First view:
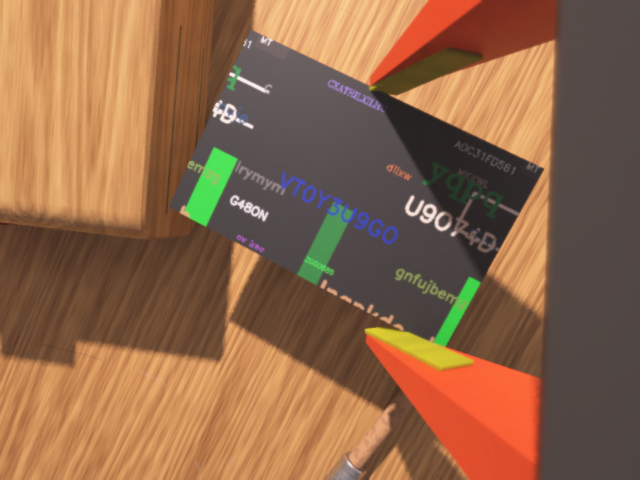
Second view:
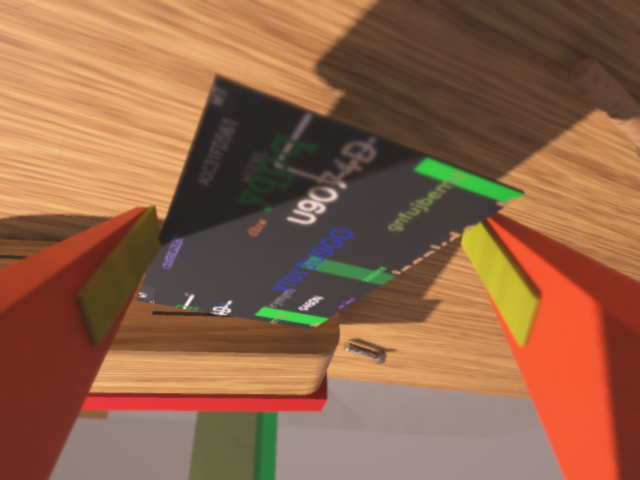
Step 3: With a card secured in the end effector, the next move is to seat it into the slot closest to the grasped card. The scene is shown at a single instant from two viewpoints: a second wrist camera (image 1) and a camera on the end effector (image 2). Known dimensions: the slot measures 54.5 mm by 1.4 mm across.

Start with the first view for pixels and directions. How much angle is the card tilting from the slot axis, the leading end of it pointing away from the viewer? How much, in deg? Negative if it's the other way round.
+6.3
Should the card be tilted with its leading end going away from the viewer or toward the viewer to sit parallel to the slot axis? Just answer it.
Toward
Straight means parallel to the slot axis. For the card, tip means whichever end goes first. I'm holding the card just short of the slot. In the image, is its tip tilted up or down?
Up
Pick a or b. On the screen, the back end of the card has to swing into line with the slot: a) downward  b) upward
b
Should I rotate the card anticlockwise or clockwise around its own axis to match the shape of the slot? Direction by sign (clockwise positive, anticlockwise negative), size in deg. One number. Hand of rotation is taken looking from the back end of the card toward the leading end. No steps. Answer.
-0.7
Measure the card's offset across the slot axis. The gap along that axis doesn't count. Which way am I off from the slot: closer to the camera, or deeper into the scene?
Closer to the camera.
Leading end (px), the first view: (208, 120)
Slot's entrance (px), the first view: (173, 121)
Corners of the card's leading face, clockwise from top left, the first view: (247, 33), (248, 35), (171, 202), (170, 202)
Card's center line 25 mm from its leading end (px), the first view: (287, 159)
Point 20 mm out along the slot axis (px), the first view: (239, 127)
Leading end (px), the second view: (230, 315)
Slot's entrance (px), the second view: (236, 315)
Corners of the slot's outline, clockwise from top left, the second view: (155, 311), (314, 315), (314, 319), (154, 314)
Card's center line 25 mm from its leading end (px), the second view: (258, 286)
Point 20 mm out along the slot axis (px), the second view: (232, 289)
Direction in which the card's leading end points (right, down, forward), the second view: [-0.44, 0.43, 0.78]
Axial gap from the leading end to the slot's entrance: 12.5 mm
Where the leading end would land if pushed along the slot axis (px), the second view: (233, 329)
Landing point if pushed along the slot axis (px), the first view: (166, 116)
